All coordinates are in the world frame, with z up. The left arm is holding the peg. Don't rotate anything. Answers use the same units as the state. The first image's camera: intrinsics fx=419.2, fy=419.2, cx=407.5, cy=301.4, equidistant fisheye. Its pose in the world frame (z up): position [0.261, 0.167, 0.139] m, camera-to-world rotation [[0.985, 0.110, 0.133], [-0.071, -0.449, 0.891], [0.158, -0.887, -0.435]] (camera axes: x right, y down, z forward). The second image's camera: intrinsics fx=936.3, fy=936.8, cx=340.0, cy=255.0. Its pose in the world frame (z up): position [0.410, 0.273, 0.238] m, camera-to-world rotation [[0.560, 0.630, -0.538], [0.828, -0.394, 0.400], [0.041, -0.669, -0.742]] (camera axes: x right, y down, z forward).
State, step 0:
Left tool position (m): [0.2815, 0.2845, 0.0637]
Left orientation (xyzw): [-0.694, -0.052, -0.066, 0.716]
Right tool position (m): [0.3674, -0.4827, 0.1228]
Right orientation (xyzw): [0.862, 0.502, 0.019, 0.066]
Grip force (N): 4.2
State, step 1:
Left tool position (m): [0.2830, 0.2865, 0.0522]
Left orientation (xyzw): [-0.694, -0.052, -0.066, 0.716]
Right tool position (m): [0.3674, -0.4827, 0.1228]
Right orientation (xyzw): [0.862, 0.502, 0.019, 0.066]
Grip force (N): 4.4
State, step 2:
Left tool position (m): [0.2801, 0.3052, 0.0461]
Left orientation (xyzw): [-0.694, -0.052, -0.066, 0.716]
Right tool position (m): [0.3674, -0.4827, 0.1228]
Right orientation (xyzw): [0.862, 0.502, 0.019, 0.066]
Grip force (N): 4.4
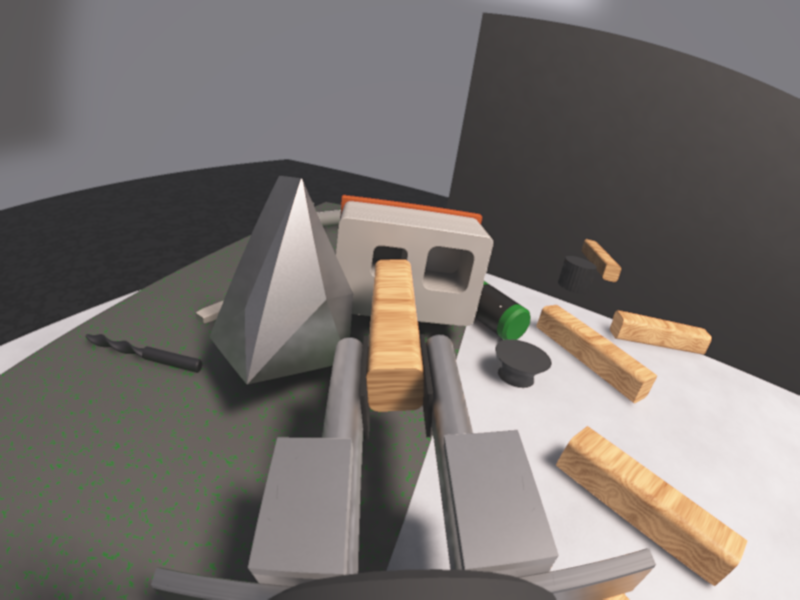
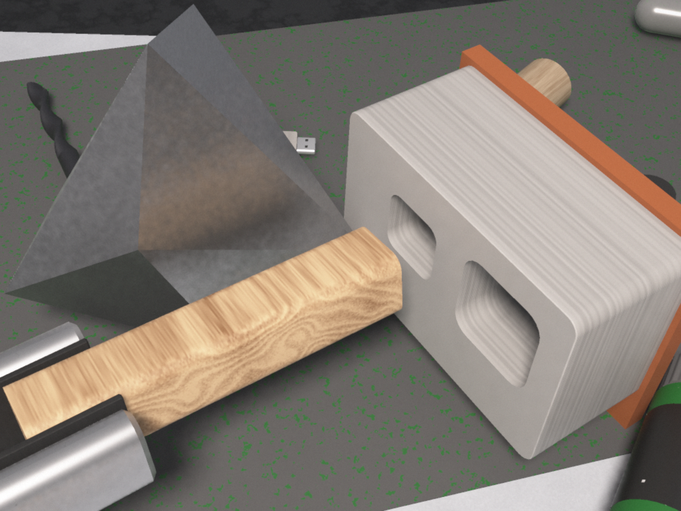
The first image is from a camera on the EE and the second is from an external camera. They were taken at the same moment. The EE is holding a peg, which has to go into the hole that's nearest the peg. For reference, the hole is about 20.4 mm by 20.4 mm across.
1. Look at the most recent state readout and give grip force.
4.4 N
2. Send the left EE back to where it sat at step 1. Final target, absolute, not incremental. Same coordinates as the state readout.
[0.2830, 0.2865, 0.0522]
